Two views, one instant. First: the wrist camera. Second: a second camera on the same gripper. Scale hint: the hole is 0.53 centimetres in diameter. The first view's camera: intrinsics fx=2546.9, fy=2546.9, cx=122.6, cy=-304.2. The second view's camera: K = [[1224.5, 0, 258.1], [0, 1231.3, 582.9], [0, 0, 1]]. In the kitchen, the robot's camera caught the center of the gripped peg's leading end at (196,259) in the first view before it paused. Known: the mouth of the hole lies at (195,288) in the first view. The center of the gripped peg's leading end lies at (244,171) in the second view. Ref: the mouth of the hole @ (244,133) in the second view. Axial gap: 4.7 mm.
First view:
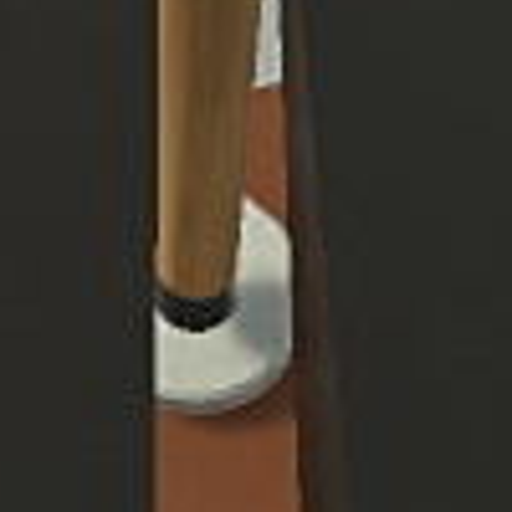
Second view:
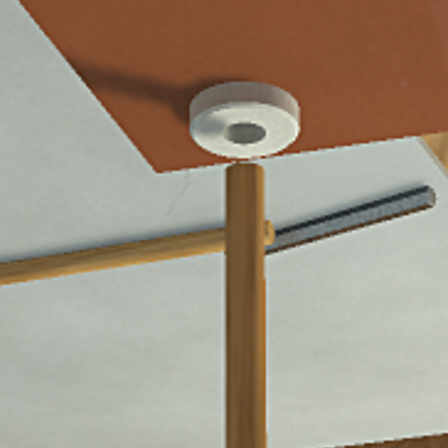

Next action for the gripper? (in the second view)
It's lined up and straight, so push it straight in.
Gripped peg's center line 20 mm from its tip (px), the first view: (203,125)
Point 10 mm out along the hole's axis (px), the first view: (198,229)
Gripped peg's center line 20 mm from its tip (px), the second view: (245,332)
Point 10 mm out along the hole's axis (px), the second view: (244,213)
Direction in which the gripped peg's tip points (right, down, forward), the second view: [-0.01, -0.99, 0.13]
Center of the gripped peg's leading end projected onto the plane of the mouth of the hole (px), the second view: (244,134)
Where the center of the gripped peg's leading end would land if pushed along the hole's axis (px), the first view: (195,286)
